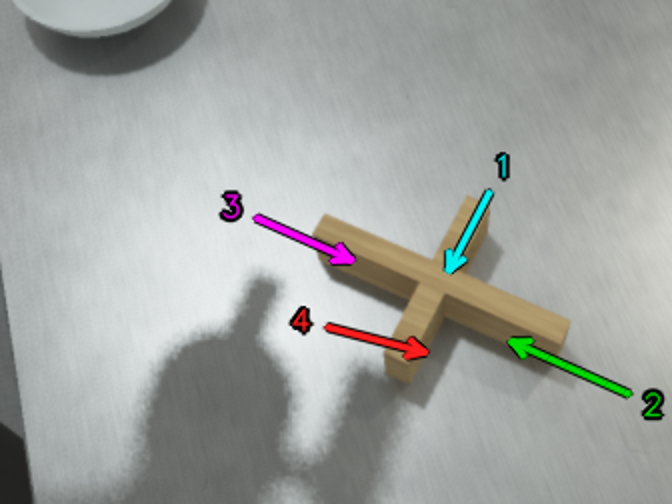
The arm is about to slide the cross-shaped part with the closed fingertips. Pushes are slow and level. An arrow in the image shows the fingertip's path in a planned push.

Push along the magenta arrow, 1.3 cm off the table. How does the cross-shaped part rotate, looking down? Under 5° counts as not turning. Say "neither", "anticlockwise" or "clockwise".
neither
